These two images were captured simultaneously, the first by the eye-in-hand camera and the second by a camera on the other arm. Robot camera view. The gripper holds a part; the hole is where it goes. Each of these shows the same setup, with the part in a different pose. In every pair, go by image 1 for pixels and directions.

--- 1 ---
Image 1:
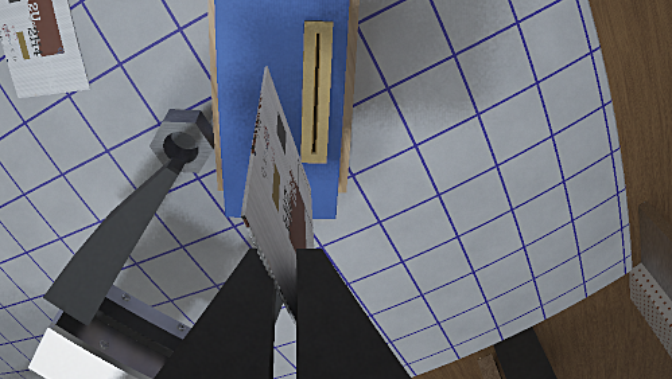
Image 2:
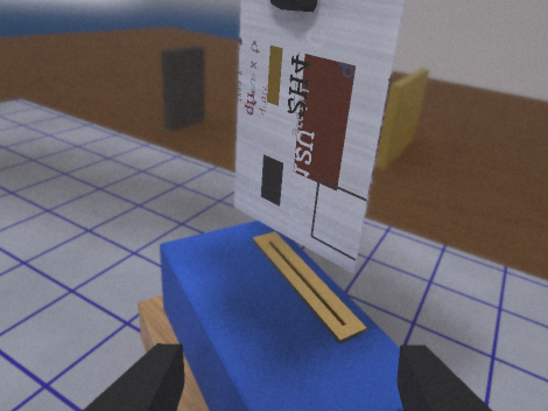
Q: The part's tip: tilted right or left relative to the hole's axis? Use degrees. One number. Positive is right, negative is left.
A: 0

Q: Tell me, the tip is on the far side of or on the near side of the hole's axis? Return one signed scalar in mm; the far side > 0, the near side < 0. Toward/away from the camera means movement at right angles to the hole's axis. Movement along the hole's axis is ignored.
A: 3

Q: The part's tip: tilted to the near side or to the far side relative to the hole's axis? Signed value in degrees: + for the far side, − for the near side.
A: 0

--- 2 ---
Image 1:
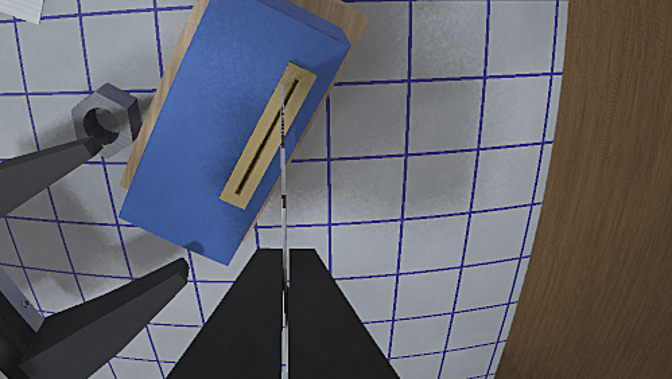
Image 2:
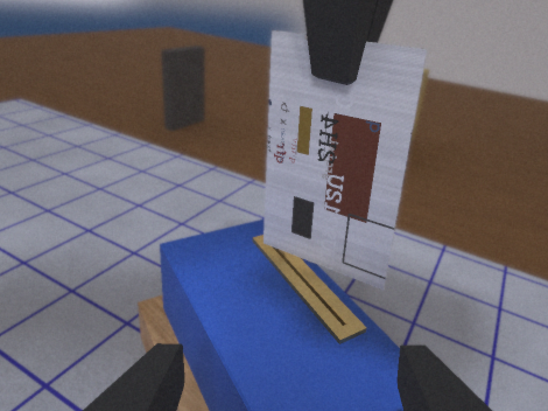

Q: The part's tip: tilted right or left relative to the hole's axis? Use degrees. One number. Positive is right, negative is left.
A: -1

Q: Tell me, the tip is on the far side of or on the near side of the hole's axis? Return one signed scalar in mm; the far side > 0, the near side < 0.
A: 3

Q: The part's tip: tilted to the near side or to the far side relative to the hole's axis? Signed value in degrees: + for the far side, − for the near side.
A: 3

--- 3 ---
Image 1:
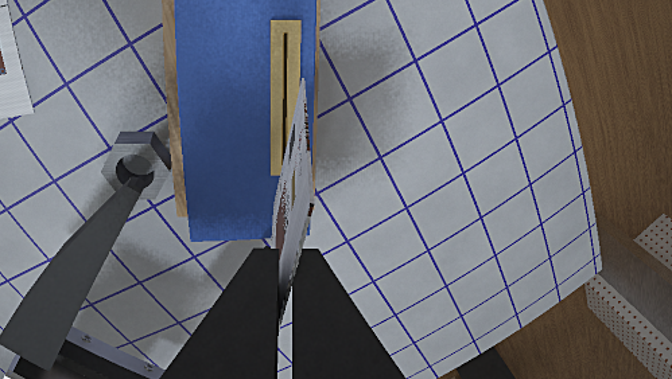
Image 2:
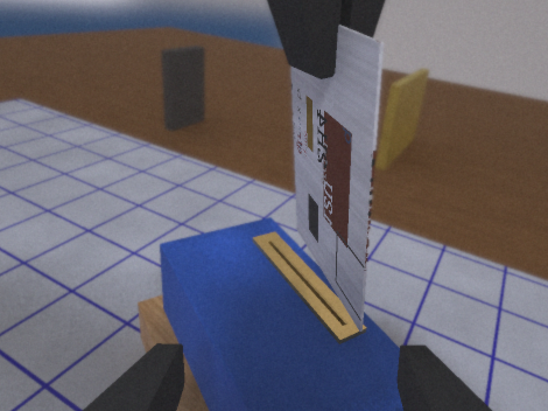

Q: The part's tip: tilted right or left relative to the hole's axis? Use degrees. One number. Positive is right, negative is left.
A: 8

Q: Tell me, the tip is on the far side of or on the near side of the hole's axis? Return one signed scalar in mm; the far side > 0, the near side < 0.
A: 12

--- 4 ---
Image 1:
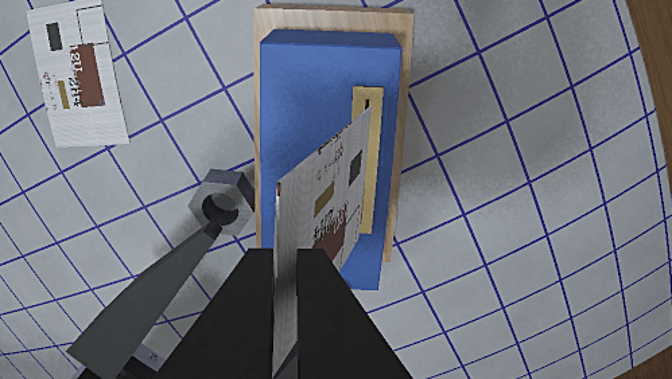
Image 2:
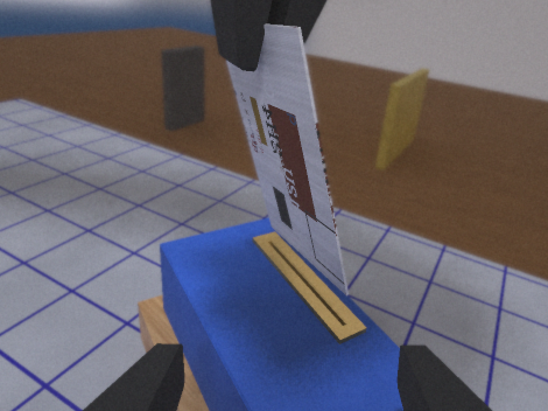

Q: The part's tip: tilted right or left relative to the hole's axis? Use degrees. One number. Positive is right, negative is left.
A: 14

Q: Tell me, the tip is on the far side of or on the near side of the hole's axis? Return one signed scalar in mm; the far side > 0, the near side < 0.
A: 0

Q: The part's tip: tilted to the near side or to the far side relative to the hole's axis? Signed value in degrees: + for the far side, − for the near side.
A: 8

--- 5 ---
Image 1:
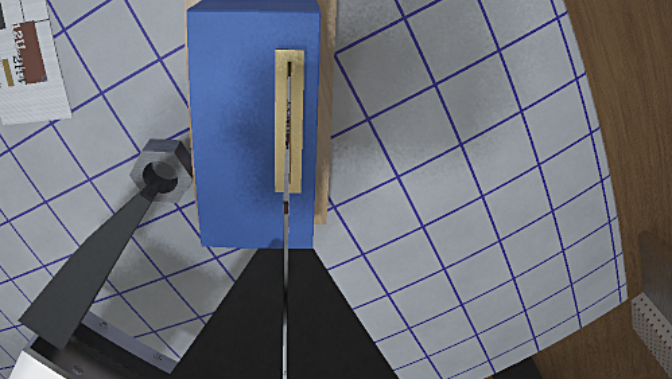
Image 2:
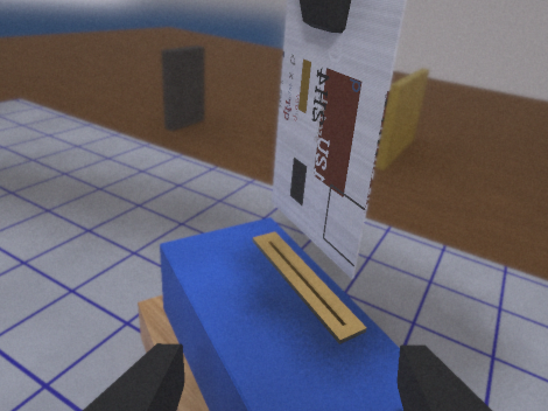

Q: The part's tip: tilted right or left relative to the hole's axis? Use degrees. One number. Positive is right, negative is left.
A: 0

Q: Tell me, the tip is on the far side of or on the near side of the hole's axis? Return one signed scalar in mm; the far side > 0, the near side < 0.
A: 0

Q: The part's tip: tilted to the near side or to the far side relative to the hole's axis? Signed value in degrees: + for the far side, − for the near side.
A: 0

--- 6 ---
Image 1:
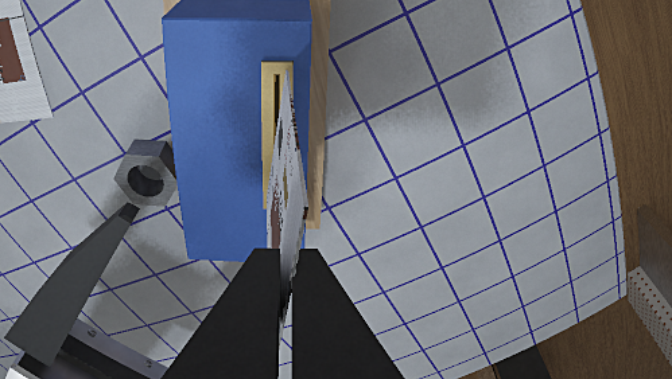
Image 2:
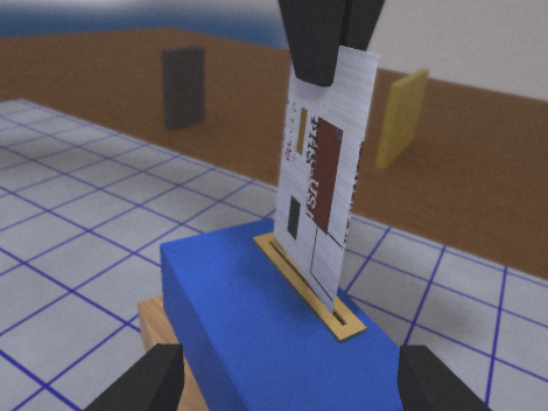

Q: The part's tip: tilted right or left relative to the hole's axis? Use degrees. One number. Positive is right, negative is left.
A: -3

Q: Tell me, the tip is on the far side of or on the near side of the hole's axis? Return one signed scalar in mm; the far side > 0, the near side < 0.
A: -3

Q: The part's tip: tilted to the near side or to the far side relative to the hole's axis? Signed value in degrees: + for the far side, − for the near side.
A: 3
